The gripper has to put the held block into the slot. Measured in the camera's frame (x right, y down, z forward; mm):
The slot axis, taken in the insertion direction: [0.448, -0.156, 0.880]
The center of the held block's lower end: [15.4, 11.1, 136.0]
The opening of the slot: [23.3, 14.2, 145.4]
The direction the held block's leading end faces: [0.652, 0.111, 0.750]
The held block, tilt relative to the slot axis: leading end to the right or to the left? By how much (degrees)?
Right, 15°
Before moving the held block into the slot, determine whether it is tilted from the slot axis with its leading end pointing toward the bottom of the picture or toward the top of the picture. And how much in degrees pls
Down, 14°
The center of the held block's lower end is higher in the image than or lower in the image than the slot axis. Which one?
Higher
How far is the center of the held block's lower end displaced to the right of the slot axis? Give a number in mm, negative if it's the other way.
-3
